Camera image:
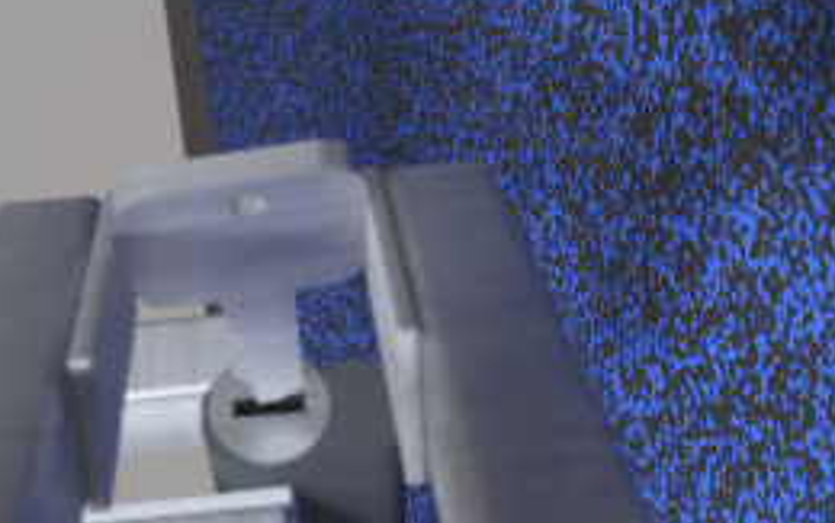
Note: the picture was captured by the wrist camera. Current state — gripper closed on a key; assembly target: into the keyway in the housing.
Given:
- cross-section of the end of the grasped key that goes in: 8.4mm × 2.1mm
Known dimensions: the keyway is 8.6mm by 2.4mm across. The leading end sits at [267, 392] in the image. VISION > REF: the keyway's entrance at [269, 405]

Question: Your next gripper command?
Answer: Roll the key 4° clockwise, as seen from its tail end. Then push it straight in.
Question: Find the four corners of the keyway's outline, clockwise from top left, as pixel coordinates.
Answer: [232, 399], [304, 393], [306, 411], [233, 418]
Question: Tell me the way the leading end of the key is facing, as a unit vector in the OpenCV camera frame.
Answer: [0.04, 0.48, 0.87]
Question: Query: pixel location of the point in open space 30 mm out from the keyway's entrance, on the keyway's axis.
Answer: [253, 295]
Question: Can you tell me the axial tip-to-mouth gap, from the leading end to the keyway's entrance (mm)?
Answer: 3.9
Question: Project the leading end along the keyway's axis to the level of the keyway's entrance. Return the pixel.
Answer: [269, 405]
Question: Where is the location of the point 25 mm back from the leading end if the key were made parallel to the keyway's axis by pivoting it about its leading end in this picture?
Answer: [254, 300]
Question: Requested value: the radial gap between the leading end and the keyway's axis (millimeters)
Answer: 0.0
